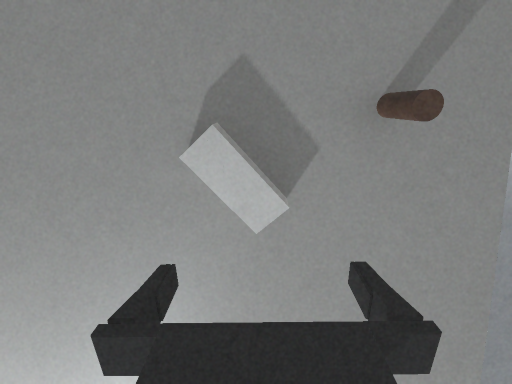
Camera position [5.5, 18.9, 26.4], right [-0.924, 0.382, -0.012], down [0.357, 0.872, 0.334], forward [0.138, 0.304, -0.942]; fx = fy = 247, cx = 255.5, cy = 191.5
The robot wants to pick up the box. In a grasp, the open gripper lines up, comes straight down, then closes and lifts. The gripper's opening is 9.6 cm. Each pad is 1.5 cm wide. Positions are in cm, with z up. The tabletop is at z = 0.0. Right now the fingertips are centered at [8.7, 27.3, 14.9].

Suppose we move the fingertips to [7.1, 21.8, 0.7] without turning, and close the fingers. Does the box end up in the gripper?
No.

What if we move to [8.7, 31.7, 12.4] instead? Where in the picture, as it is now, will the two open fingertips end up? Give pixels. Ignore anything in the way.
[218, 298] and [353, 297]

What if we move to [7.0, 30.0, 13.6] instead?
[227, 286] and [378, 284]
